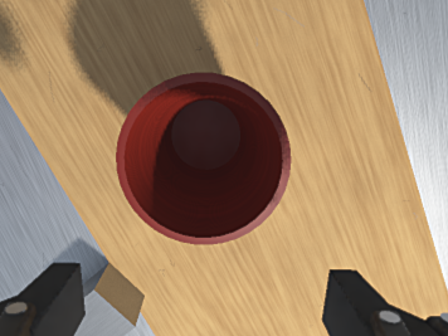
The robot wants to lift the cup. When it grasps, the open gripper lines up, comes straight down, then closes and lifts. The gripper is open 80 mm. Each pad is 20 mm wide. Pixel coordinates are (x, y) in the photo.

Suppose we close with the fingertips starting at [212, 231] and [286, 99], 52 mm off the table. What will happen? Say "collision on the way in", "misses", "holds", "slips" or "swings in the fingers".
holds
